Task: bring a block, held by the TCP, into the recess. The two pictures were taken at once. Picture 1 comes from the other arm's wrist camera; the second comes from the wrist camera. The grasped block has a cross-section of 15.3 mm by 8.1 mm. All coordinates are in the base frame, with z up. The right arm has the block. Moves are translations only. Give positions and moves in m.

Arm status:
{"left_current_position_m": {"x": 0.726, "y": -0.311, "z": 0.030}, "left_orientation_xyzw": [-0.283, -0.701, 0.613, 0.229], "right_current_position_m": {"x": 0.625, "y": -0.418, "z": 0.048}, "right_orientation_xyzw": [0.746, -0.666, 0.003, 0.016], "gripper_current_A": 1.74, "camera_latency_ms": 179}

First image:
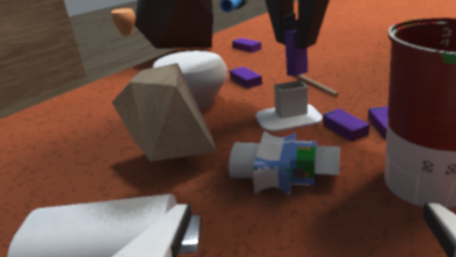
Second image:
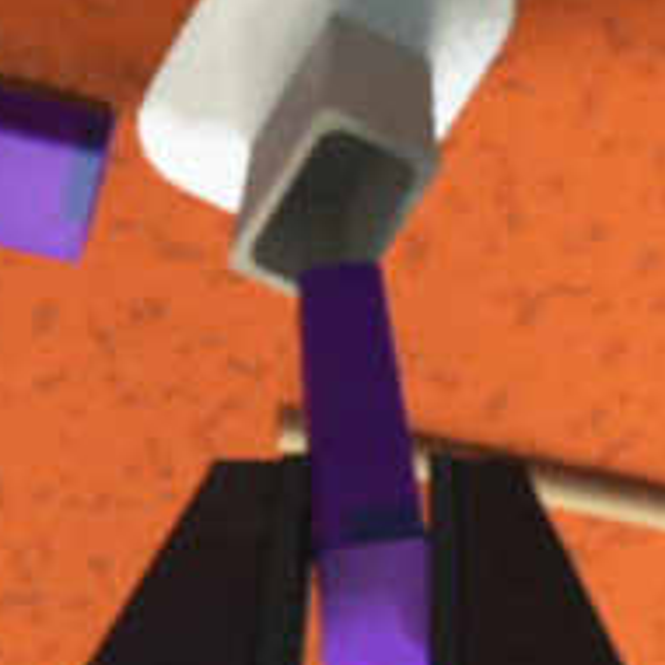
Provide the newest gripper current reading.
1.74 A
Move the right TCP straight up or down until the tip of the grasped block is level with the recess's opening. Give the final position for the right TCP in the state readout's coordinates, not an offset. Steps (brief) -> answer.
Now at {"x": 0.625, "y": -0.418, "z": 0.048}
Move by {"x": 0.000, "y": 0.000, "z": -0.006}
x: 0.625 + 0.000 = 0.625
y: -0.418 + 0.000 = -0.418
z: 0.048 - 0.006 = 0.042
So: {"x": 0.625, "y": -0.418, "z": 0.042}
